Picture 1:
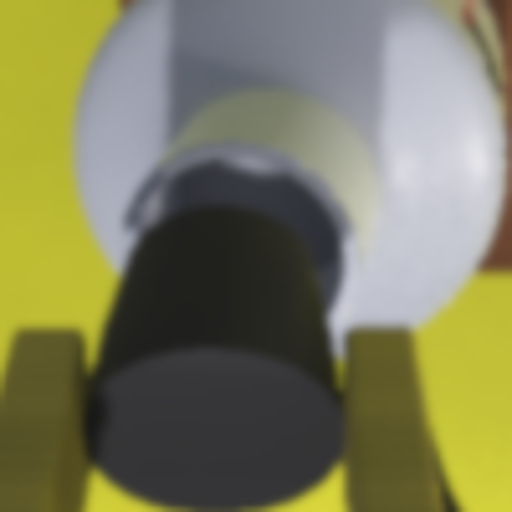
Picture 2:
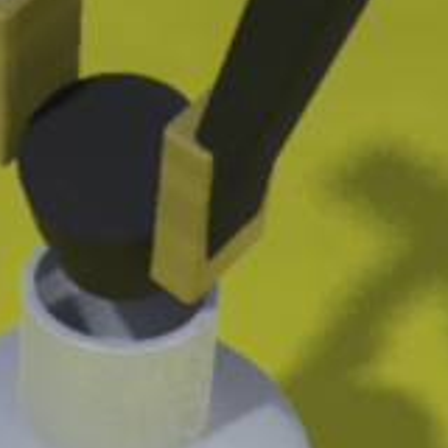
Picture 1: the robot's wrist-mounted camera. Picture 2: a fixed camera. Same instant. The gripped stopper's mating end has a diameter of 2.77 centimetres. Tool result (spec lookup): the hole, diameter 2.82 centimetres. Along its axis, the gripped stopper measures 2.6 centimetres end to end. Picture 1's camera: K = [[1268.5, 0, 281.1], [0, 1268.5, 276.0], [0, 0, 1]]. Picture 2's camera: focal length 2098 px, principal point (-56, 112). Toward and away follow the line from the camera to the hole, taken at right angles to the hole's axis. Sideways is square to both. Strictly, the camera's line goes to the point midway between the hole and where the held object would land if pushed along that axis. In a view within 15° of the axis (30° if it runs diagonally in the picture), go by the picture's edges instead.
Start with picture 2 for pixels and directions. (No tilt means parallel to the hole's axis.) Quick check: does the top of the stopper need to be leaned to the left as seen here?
No.

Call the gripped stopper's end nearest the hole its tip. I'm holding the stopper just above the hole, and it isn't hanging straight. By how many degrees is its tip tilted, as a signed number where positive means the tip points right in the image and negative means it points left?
5°

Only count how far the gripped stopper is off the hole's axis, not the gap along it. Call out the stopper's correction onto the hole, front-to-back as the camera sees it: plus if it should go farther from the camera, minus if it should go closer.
-1.5 mm

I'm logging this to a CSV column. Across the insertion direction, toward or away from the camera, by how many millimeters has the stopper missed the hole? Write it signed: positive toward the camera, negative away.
-1.5

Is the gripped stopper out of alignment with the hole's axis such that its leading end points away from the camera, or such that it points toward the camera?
away

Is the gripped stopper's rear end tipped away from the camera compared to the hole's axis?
no
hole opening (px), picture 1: (238, 260)
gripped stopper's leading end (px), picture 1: (220, 276)
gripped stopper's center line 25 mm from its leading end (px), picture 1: (214, 434)
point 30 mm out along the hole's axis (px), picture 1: (188, 363)
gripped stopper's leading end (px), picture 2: (125, 234)
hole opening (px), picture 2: (120, 281)
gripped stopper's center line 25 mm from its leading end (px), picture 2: (114, 157)
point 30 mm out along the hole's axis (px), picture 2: (129, 135)
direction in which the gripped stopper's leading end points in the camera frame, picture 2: [0.14, 0.51, 0.85]
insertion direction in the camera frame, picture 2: [0.00, 0.80, 0.60]
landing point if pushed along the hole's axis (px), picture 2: (122, 275)
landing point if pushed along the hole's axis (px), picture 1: (233, 250)
